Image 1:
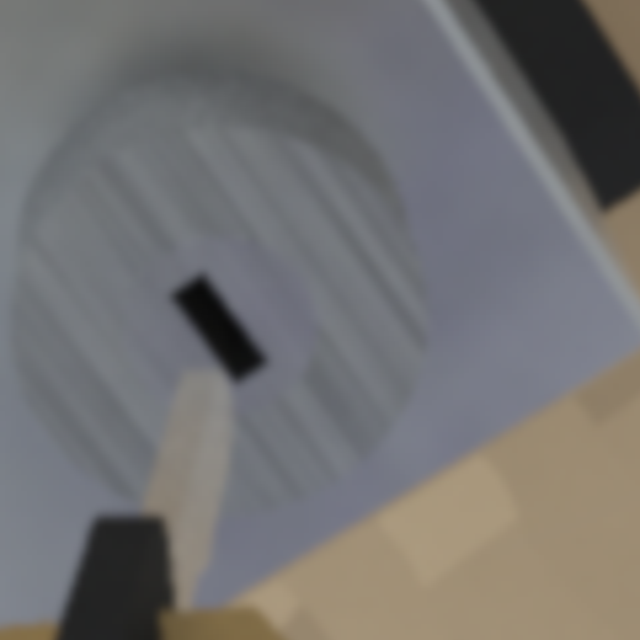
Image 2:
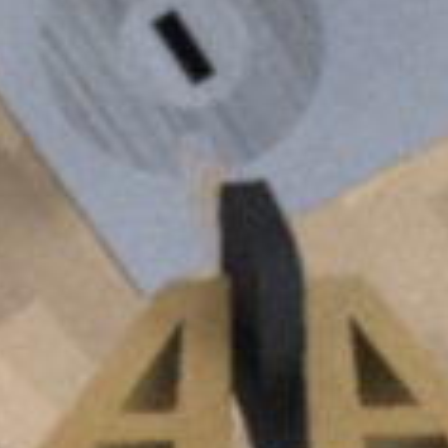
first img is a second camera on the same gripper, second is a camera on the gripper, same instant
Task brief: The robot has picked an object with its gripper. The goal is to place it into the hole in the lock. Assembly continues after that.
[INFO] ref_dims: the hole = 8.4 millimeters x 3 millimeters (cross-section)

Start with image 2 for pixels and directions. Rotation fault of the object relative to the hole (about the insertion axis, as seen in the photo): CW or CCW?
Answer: CW
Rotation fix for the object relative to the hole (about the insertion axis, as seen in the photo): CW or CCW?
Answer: CCW
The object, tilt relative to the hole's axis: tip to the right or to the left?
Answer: left
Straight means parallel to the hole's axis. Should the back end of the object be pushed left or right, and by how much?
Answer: Left, 10°
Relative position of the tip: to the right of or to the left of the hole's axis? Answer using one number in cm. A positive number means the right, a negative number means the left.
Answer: 0.14
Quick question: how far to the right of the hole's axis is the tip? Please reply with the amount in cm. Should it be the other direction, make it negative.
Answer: 0.14
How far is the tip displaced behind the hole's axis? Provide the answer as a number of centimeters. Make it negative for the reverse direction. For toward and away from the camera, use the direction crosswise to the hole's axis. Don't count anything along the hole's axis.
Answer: 0.28
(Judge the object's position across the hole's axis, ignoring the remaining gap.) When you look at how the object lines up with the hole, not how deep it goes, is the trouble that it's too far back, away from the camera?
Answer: Yes
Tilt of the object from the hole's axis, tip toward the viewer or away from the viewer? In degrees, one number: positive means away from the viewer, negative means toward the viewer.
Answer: 4
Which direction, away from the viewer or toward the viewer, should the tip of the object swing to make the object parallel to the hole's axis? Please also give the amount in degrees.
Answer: 4° toward
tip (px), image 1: (212, 405)
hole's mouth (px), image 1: (219, 328)
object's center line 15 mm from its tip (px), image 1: (181, 520)
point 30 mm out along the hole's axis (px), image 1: (242, 513)
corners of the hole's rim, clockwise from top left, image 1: (168, 294), (203, 271), (270, 362), (235, 385)
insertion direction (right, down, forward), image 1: [-0.02, -0.46, 0.89]
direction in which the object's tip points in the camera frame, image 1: [0.15, -0.51, 0.85]
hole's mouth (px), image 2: (183, 47)
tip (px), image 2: (191, 150)
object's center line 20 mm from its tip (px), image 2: (225, 232)
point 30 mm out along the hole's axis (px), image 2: (174, 167)
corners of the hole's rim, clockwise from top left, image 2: (149, 21), (174, 7), (217, 73), (192, 87)
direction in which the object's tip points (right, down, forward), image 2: [-0.19, -0.40, 0.90]
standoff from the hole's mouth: 1.99 cm
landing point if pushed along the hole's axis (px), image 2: (195, 73)
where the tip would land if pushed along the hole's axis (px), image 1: (200, 291)
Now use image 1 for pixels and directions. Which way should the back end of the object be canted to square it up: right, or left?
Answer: It should be canted right.
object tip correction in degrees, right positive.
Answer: -10
